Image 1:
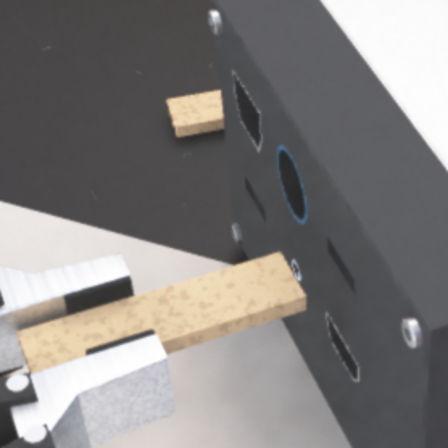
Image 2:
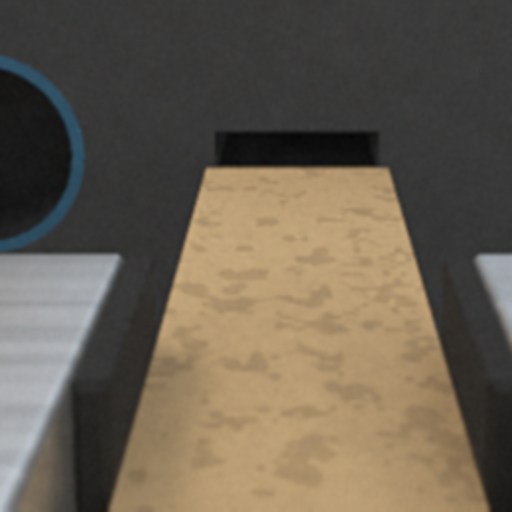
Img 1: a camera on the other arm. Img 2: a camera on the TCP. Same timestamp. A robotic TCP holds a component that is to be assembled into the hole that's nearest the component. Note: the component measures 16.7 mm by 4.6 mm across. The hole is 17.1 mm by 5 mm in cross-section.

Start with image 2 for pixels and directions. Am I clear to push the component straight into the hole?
Yes. It's lined up and straight, so guide it straight in.
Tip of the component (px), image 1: [293, 280]
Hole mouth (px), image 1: [341, 265]
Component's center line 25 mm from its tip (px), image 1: [195, 310]
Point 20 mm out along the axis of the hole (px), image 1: [264, 288]
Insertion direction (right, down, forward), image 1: [0.90, -0.29, 0.32]
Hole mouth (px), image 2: [296, 154]
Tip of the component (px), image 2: [297, 191]
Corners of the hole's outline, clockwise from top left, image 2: [214, 131], [379, 131], [378, 177], [214, 177]
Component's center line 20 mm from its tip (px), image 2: [297, 272]
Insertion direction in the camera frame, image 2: [0.00, -0.16, 0.99]
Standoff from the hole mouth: 12.5 mm
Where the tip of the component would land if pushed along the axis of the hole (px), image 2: [297, 155]
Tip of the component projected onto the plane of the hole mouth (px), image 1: [341, 265]
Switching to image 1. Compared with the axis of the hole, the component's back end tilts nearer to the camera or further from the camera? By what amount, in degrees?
0 degrees
